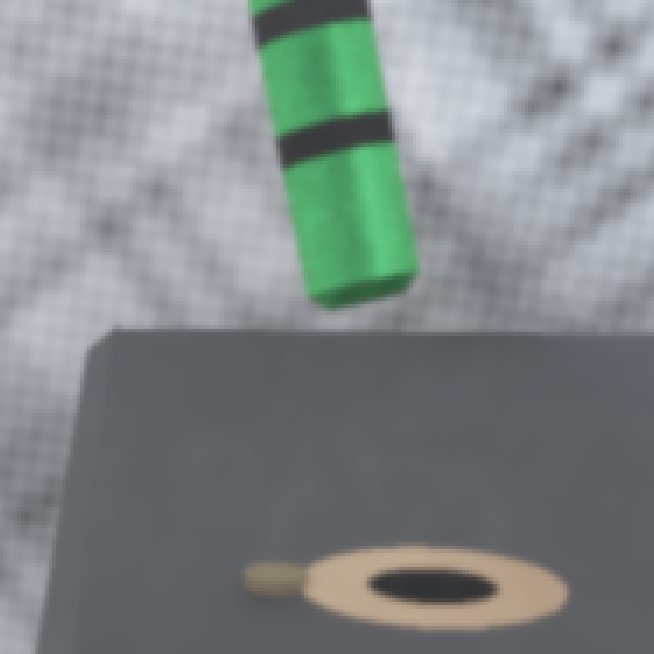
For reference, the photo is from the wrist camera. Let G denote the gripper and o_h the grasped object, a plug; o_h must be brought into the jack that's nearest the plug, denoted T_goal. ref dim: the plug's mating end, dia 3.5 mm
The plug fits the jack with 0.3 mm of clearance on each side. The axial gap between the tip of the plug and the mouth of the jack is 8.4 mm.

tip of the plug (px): (367, 301)
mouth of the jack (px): (432, 586)
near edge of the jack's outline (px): (432, 606)
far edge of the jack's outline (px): (432, 567)
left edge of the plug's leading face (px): (327, 311)
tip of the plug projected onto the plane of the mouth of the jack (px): (352, 570)
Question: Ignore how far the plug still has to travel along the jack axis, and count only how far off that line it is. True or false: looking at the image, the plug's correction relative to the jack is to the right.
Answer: True
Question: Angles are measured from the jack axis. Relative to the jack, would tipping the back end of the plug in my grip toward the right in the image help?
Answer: Yes
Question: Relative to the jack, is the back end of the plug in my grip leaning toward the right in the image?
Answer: No
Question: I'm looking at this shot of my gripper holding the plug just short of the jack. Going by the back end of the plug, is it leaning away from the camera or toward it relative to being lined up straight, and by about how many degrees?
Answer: Away from the camera, 13°
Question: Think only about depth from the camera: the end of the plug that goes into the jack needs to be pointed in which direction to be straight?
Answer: Away from the camera
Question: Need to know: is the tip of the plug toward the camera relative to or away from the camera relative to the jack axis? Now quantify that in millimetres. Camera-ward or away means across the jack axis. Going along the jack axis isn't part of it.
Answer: away, 1.4 mm
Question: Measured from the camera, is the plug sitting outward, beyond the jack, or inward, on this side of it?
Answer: Outward
